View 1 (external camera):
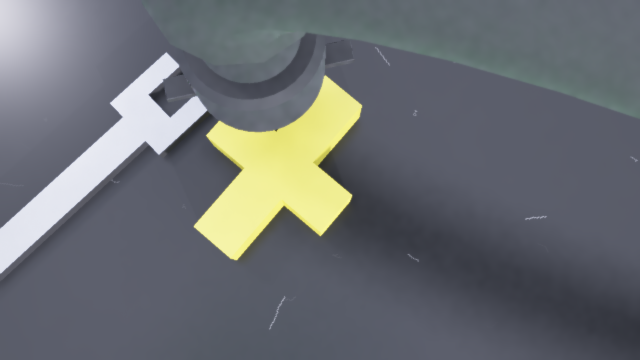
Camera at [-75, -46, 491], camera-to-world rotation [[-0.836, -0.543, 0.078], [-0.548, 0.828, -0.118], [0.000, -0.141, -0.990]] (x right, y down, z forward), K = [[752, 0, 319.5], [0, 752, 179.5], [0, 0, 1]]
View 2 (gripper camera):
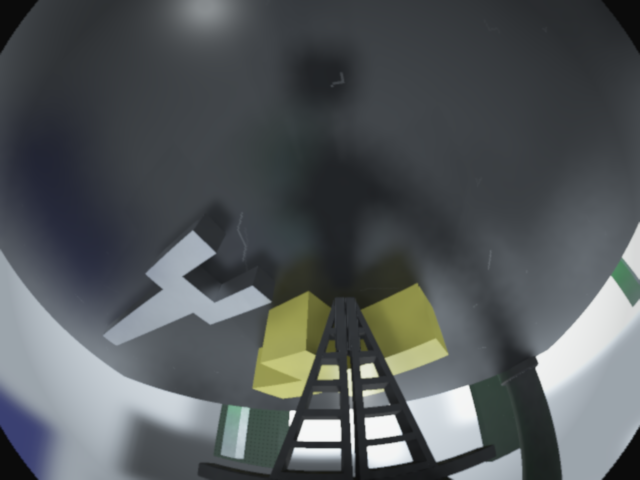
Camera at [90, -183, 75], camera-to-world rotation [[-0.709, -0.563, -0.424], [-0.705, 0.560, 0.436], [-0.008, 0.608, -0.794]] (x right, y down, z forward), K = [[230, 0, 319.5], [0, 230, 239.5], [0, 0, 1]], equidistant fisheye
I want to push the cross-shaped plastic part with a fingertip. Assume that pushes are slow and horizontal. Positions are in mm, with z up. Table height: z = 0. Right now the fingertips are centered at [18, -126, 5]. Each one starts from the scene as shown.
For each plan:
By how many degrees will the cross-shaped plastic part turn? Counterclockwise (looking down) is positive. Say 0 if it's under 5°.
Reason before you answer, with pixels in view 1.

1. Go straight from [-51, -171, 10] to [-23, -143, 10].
Center of mass: [280, 169]
Path: [394, 106] to [335, 117]
Looking along the push, its line passes 28 mm right of the center of mass.
Pushing on the right turns it counterclockwise.
Answer: 10

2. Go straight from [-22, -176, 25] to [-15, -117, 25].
Center of mass: [280, 169]
Path: [363, 69] to [302, 138]
Looking along the push, its line passes 1 mm right of the center of mass.
That leaves almost no lever to turn it.
Answer: 0

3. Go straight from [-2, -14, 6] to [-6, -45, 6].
Center of mass: [280, 169]
Path: [197, 265] to [229, 228]
Looking along the push, its line passes 1 mm left of the center of mass.
That leaves almost no lever to turn it.
Answer: 0

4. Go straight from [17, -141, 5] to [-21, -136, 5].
Center of mass: [280, 169]
Path: [282, 89] to [326, 126]
Looking along the push, its line passes 43 mm left of the center of mass.
Pushing on the left turns it clockwise.
Answer: -21

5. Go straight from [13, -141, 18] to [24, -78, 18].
Center of mass: [280, 169]
Path: [287, 86] to [217, 158]
Looking along the push, its line passes 34 mm right of the center of mass.
Pushing on the right turns it counterclockwise.
Answer: 37

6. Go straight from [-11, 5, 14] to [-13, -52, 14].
Center of mass: [280, 169]
Path: [190, 298] to [243, 224]
Looking along the push, its line passes 1 mm right of the center of mass.
That leaves almost no lever to turn it.
Answer: 0
